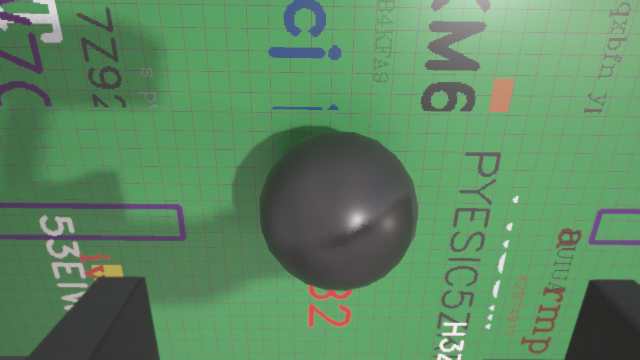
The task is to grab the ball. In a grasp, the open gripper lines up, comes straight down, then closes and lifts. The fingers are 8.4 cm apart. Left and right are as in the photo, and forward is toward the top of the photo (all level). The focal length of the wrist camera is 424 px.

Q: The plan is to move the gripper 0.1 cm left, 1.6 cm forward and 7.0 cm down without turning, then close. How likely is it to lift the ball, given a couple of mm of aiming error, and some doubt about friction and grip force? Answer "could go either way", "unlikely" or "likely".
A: could go either way

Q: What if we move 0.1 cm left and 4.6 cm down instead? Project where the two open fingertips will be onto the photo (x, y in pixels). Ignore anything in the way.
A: [206, 215] and [487, 218]

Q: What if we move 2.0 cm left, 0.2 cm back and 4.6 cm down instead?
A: [143, 221] and [421, 223]

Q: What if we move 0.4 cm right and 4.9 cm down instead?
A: [223, 210] and [497, 213]

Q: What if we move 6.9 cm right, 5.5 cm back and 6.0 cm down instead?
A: [414, 325] and [634, 326]

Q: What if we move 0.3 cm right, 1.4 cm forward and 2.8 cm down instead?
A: [196, 199] and [535, 202]

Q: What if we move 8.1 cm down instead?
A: [230, 171] and [454, 173]
